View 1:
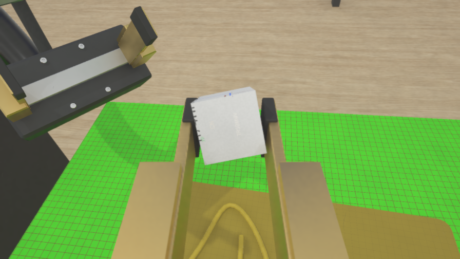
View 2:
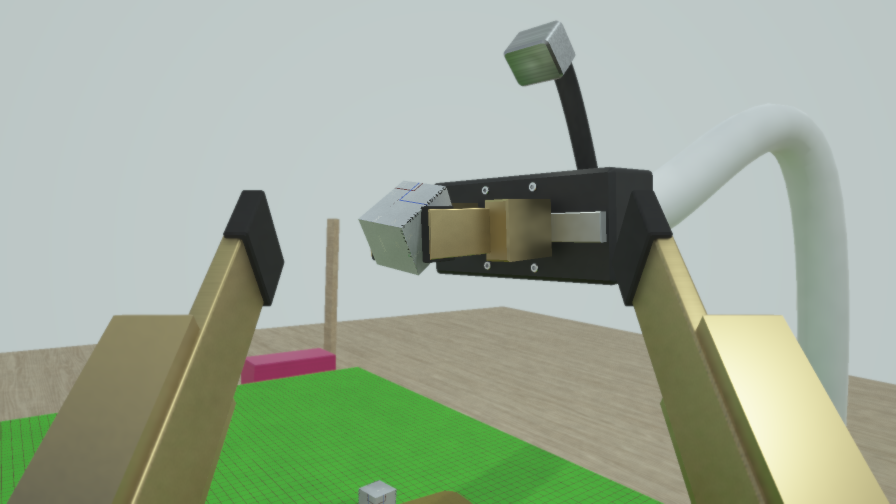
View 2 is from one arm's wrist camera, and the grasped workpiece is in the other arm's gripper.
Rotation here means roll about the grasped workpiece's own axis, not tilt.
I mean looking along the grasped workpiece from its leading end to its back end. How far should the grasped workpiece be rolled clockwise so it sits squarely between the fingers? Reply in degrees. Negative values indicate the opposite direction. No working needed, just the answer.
-11
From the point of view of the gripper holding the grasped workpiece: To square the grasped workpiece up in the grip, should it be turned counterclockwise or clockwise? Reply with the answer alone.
clockwise
